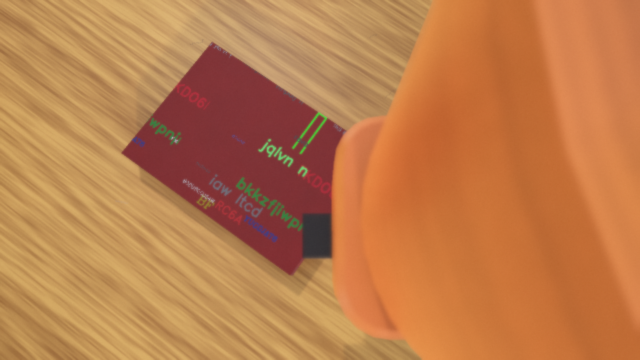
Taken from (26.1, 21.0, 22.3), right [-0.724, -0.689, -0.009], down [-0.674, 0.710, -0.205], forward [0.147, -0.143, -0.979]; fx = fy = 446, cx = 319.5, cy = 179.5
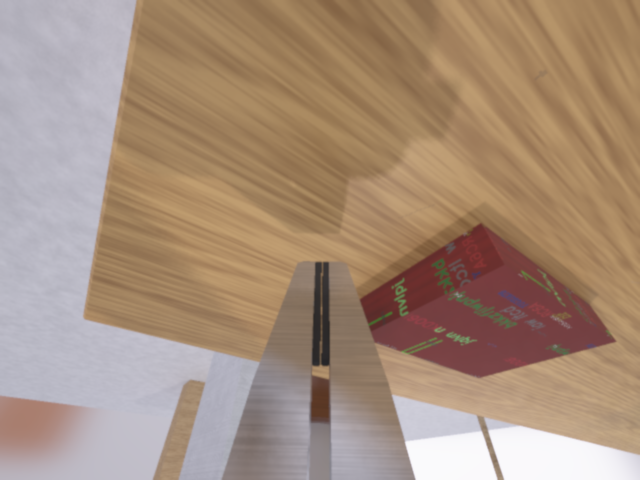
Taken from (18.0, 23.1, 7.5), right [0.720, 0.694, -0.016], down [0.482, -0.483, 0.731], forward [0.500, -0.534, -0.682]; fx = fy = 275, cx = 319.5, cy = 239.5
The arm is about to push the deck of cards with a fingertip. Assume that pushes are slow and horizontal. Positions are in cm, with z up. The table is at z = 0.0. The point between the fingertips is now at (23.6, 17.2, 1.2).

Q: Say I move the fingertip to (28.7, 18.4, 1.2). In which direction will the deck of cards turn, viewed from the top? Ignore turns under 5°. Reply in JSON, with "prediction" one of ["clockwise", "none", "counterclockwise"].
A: {"prediction": "none"}
